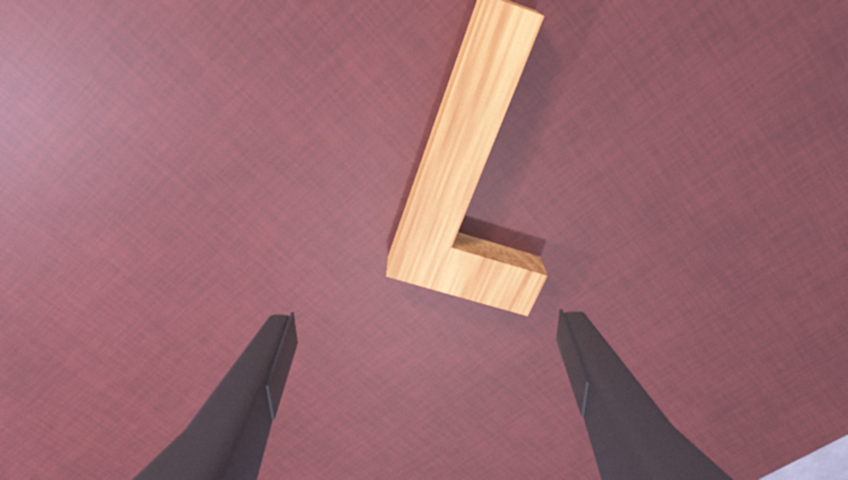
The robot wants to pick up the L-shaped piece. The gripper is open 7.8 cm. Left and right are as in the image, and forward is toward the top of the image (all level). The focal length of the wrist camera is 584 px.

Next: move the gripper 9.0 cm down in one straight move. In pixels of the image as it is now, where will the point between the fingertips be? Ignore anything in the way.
[425, 202]

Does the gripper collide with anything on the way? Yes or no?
No

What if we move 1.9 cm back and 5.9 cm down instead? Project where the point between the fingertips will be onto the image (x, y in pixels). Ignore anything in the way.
[425, 278]

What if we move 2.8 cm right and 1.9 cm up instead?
[531, 367]

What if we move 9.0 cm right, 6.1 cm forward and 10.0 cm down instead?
[650, 54]

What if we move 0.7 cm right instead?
[451, 326]

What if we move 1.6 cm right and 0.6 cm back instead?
[480, 340]

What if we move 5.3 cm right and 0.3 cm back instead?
[601, 334]

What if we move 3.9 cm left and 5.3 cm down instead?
[323, 243]

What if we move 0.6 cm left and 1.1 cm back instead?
[407, 355]
